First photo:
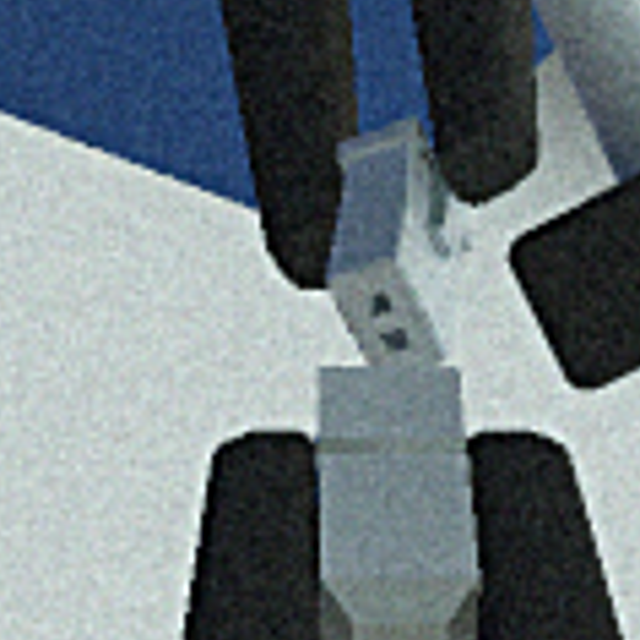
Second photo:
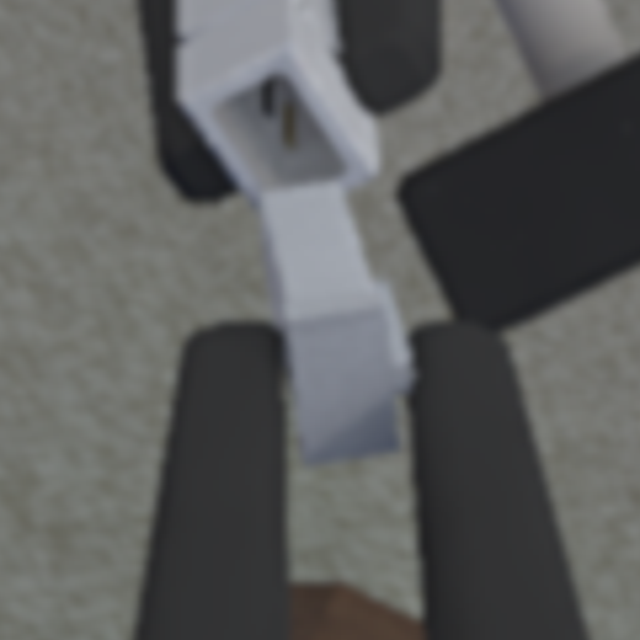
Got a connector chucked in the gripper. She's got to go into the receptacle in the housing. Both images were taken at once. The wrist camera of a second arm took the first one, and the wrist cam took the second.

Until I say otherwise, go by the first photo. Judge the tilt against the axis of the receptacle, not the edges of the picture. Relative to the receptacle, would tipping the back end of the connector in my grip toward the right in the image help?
No
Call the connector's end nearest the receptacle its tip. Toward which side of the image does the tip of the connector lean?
Left
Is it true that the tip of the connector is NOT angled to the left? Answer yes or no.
no
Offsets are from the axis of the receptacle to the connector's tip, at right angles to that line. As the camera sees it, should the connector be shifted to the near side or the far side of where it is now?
the far side
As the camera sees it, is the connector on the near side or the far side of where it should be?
the near side
